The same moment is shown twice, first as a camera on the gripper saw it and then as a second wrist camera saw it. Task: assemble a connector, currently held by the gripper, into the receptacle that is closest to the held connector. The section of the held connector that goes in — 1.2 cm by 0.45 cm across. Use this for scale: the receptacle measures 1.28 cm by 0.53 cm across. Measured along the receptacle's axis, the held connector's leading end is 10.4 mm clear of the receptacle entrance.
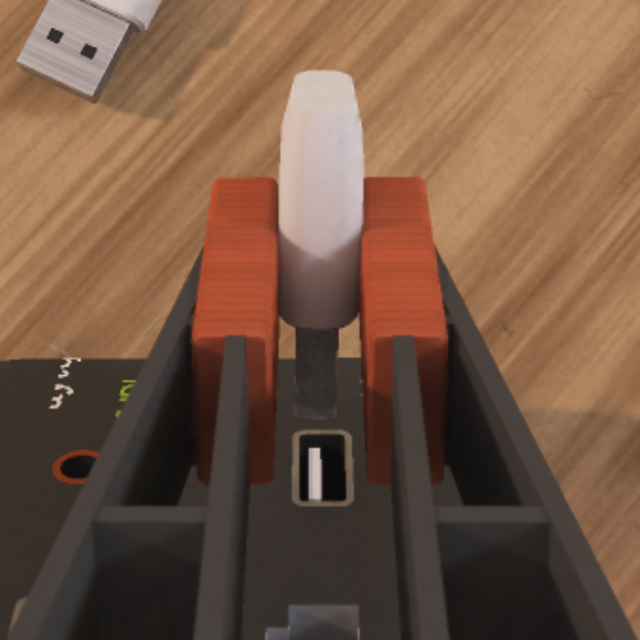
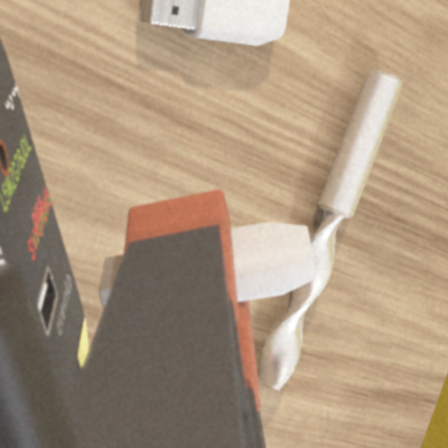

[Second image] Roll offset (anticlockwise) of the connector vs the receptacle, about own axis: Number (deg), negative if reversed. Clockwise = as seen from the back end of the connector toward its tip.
0
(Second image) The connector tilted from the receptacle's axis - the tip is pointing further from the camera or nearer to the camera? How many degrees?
0 degrees
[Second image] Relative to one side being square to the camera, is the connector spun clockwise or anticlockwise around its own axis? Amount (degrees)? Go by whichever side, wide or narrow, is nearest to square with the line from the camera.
anticlockwise, 29 degrees
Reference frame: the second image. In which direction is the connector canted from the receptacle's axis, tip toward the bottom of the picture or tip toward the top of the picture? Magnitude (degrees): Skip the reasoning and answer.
up, 2 degrees
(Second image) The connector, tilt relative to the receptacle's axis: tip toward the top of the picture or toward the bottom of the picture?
up
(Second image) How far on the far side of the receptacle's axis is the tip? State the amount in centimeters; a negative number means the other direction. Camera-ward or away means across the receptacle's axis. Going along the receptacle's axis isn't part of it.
-0.02
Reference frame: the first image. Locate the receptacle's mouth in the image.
[322, 467]
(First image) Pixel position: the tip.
[315, 388]
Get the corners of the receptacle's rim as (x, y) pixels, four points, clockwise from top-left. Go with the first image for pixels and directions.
[299, 434], [344, 434], [346, 502], [298, 502]
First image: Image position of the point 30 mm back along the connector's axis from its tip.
[321, 144]
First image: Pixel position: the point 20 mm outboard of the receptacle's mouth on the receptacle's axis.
[321, 313]
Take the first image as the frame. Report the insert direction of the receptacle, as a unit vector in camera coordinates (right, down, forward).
[0.01, 0.93, 0.38]
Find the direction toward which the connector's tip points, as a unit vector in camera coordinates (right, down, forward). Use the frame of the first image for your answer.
[-0.02, 0.92, 0.39]
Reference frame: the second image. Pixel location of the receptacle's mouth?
[47, 300]
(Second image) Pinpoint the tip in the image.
[104, 284]
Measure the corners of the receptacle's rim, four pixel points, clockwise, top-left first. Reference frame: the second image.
[48, 269], [56, 294], [47, 332], [38, 306]
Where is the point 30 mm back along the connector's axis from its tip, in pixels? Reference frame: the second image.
[276, 257]
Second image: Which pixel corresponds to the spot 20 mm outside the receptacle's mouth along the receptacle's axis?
[159, 278]
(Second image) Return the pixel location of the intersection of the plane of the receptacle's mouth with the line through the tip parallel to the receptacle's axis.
[46, 295]
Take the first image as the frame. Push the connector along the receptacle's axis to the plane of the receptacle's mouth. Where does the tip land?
[315, 466]
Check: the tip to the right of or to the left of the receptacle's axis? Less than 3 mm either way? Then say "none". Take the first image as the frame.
none
